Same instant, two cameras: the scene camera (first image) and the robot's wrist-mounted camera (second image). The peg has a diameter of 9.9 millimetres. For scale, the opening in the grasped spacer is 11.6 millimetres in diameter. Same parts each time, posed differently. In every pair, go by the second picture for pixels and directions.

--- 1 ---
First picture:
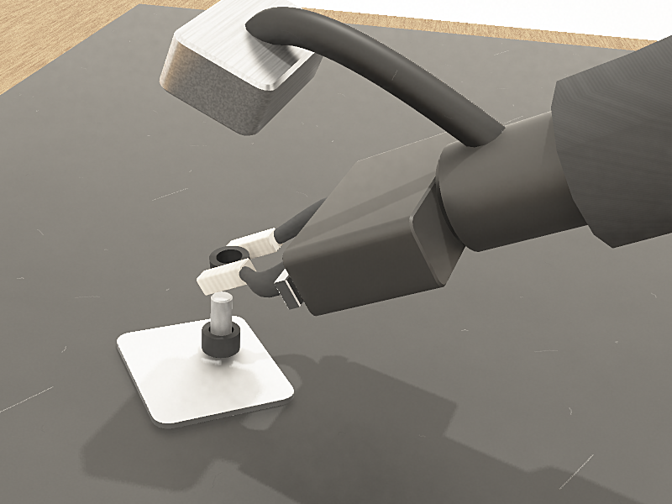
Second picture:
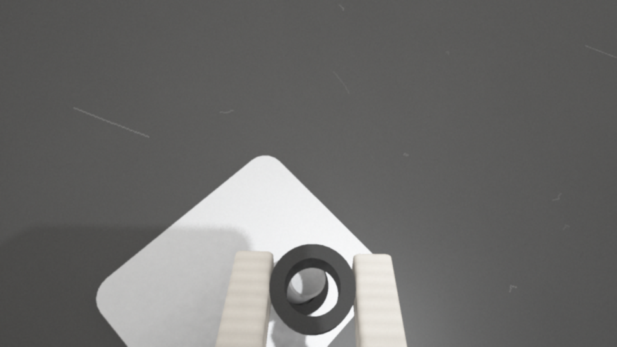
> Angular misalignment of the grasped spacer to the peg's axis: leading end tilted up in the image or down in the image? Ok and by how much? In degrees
down, 4°

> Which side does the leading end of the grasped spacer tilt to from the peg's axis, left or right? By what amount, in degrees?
right, 8°

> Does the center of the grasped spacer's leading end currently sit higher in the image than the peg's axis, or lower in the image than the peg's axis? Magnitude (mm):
lower, 4.8 mm

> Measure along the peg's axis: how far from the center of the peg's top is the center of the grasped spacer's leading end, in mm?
11.9 mm

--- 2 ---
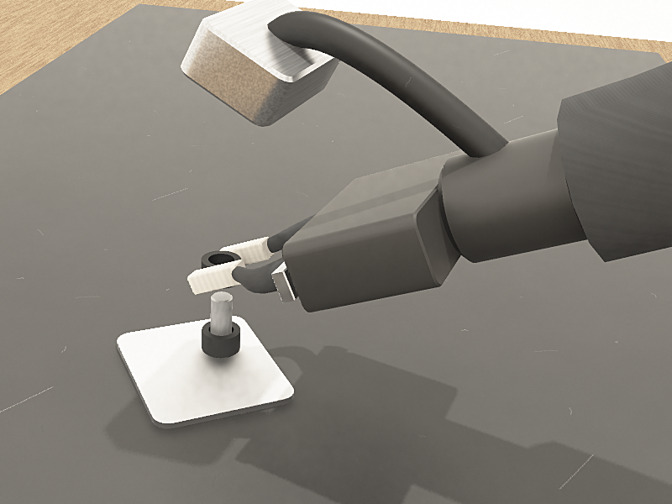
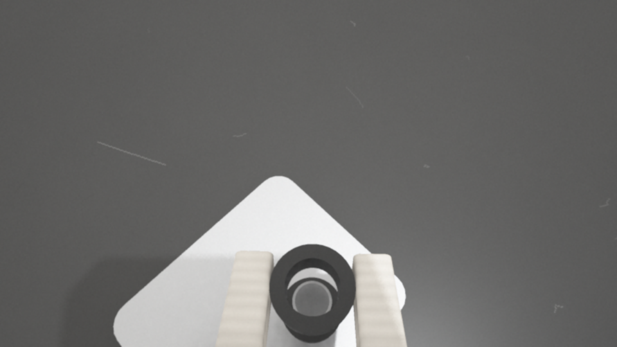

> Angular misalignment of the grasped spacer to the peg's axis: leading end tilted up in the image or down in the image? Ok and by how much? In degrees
0°

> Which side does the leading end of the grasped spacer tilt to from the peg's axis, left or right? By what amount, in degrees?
0°

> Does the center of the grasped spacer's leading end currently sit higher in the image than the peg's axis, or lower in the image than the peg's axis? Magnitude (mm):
higher, 0.6 mm

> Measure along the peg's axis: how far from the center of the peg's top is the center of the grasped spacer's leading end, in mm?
8.4 mm

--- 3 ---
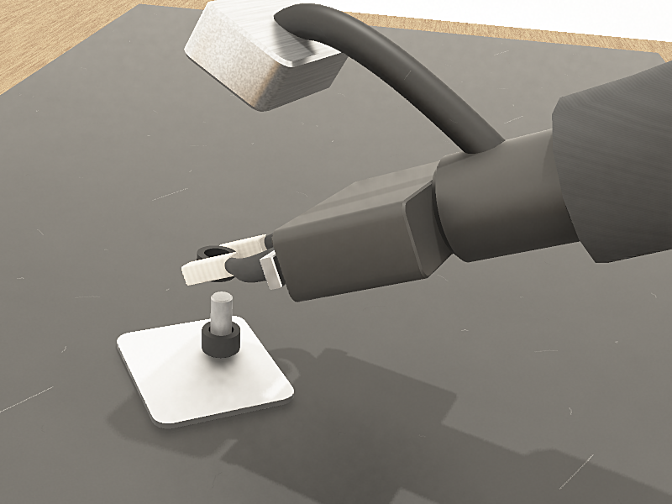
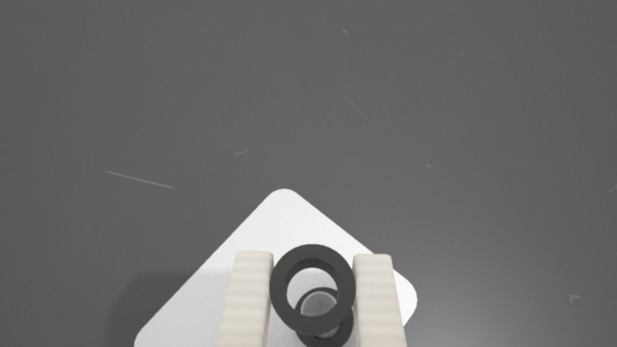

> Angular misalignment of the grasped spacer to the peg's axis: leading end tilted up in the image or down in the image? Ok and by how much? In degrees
up, 1°

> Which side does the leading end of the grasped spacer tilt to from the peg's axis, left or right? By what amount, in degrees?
left, 4°

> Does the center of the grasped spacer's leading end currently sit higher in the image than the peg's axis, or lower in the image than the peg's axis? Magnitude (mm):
higher, 2.6 mm

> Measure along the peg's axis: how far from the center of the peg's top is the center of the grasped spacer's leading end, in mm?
11.1 mm

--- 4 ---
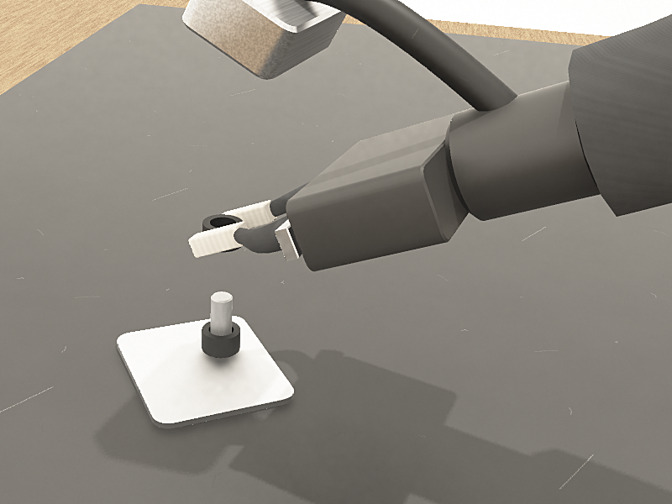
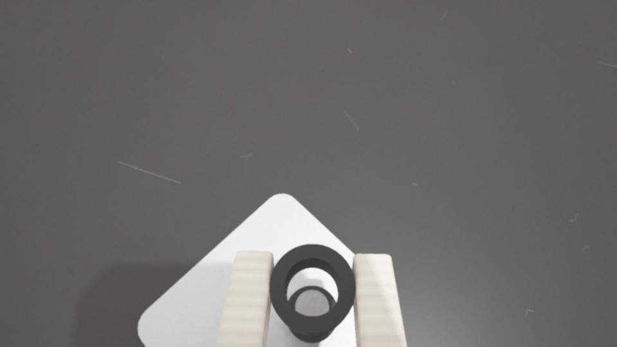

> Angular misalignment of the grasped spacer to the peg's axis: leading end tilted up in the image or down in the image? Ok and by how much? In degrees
0°

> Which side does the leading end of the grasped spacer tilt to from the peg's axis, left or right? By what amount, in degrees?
0°

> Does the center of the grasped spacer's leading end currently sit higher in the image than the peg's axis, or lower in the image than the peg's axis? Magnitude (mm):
0.0 mm

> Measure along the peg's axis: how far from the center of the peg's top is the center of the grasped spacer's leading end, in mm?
26.5 mm

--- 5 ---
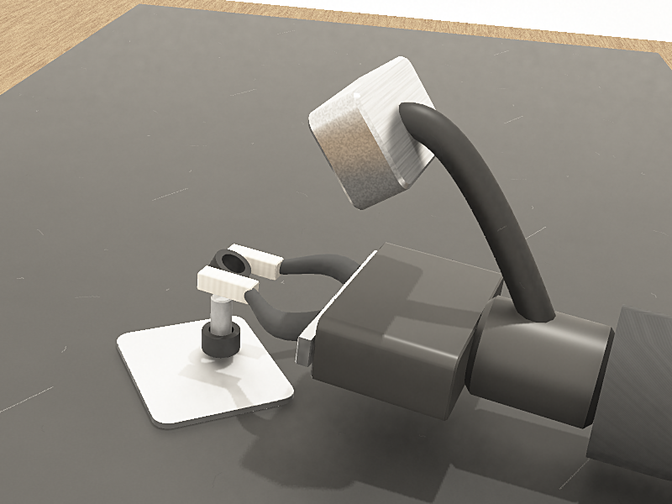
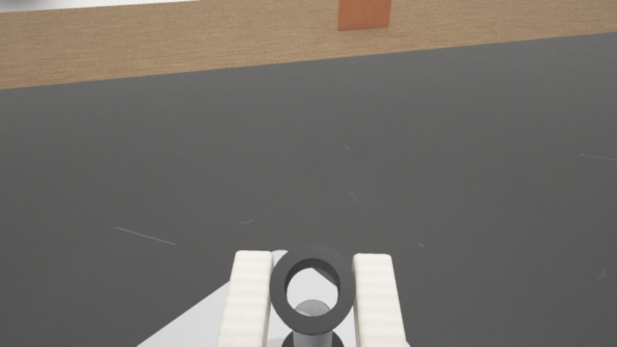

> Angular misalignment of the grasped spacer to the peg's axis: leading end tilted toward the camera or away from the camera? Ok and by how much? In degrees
away, 29°

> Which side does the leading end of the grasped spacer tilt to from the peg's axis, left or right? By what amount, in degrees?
0°

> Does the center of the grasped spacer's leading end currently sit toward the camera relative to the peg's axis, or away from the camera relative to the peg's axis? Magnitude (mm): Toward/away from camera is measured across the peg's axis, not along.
toward, 0.6 mm

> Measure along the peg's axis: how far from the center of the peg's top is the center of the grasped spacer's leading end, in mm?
9.0 mm
